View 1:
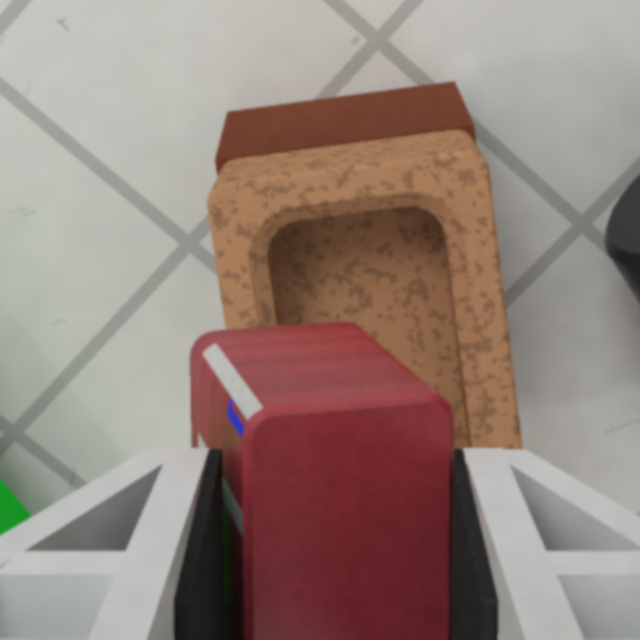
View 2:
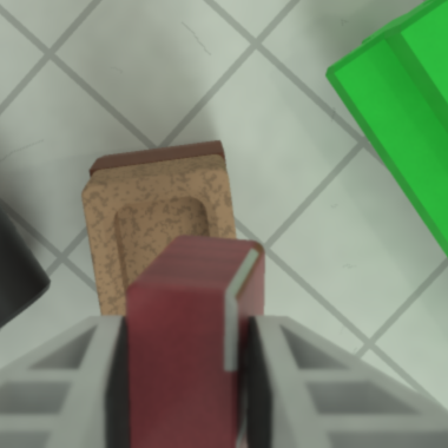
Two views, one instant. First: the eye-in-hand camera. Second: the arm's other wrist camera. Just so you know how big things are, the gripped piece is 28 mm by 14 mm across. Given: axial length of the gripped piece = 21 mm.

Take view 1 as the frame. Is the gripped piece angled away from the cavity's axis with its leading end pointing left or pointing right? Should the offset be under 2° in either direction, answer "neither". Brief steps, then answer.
Leading end at (280, 499)
20 mm back along its center line: (349, 607)
If it were straight, that would be at (267, 620)
The difference has a component of 81.2 px right
At about 15.46 px/mm, that's 81.2 / 15.46 = 5.3 mm
Its rear end leans asin(5.3 / 20) = 15° that way, so its leading end points left
Answer: left
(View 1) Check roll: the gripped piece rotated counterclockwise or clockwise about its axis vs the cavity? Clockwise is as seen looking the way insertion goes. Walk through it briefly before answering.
Across its leading end, its midline runs from (197, 507) to (360, 490)
Matched to the cavity, that would run from (198, 518) to (359, 480)
So it's rolled about 8° clockwise
Answer: clockwise
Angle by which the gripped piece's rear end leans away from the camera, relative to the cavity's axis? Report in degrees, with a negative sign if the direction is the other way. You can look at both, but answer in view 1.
-2
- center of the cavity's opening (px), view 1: (373, 375)
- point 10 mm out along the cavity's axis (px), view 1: (376, 410)
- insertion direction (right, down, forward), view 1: [0.00, -0.16, 0.99]
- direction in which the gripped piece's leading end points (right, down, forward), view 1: [-0.26, -0.12, 0.96]
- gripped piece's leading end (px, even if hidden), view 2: (217, 326)
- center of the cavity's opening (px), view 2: (169, 284)
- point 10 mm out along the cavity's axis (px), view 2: (167, 304)
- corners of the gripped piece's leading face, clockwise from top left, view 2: (175, 236), (262, 243), (259, 414), (176, 403)
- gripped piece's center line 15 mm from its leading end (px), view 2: (192, 372)
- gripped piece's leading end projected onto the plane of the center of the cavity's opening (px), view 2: (212, 273)
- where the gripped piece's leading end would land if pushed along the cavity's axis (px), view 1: (290, 397)
